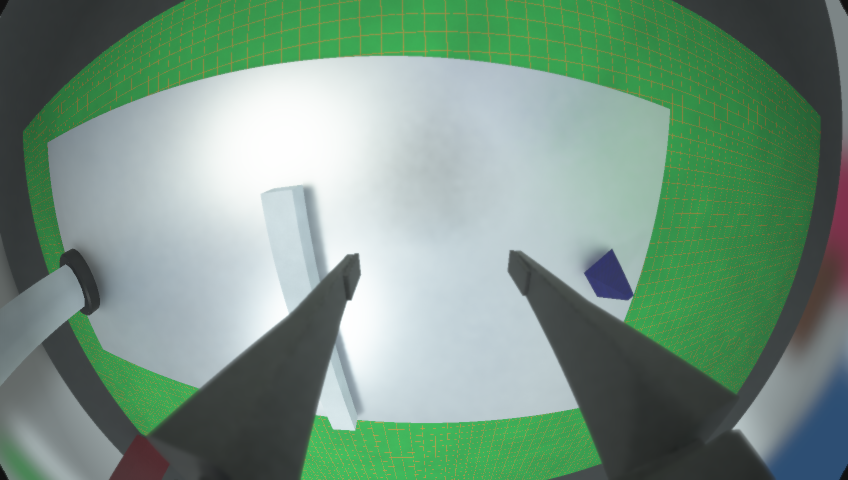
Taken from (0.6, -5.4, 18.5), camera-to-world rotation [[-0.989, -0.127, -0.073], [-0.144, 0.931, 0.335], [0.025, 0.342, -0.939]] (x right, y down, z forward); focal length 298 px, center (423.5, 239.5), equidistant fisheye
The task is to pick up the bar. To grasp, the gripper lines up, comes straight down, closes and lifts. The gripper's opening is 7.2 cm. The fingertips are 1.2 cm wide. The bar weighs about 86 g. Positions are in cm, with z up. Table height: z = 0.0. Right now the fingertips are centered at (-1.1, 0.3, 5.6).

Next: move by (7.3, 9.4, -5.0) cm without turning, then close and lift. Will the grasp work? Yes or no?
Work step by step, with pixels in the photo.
Open fingertips: (278, 329) and (363, 333)
Their height above the table: 0.6 cm
Way in: clear.
The fingers overlap it by 1.2 cm from their tips.
Width at the pads: 2.2 cm
Once gripped, the pads press on it head-on.
Weight: about 86 g
Center of mass: (315, 336), 0.2 cm horizontally from the middle of where it's gripped
The pads can hold that.
Answer: Yes

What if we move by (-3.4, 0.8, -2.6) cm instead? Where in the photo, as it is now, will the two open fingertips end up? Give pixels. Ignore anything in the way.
(425, 265) and (543, 261)

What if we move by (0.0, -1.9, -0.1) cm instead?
(363, 225) and (516, 222)
